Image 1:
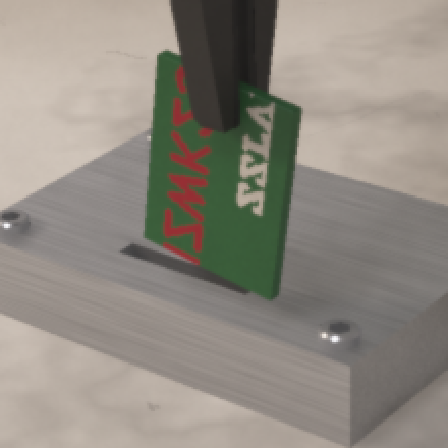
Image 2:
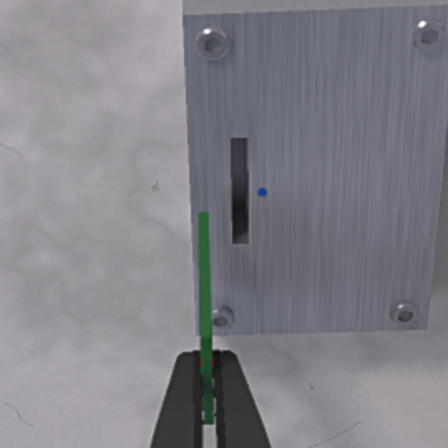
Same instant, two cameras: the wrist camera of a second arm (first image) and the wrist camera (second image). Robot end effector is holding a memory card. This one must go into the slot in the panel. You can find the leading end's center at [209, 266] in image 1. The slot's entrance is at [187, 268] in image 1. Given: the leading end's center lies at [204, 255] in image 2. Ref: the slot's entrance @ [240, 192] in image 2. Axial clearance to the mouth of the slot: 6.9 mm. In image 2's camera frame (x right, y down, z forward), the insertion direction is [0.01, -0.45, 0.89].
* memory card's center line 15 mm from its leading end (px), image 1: [218, 182]
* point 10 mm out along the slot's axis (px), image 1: [185, 211]
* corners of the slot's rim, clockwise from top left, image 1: [118, 251], [132, 243], [259, 285], [246, 294]
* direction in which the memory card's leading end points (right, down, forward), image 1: [-0.03, 0.82, 0.57]
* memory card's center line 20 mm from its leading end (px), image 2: [206, 330]
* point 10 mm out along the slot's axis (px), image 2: [242, 219]
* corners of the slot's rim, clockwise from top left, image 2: [230, 138], [248, 137], [249, 243], [232, 244]
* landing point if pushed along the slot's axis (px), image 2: [204, 236]
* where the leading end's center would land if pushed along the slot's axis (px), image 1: [211, 306]

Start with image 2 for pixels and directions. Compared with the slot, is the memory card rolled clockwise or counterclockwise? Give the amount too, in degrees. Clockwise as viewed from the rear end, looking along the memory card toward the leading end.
0.0°

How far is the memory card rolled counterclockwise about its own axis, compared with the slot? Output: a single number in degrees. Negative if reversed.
0.0

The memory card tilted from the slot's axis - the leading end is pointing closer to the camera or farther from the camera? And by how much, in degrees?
8.8° closer

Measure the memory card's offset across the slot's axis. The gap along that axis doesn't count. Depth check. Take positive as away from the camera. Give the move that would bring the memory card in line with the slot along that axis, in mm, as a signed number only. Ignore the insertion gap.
-10.2

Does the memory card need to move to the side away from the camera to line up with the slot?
No
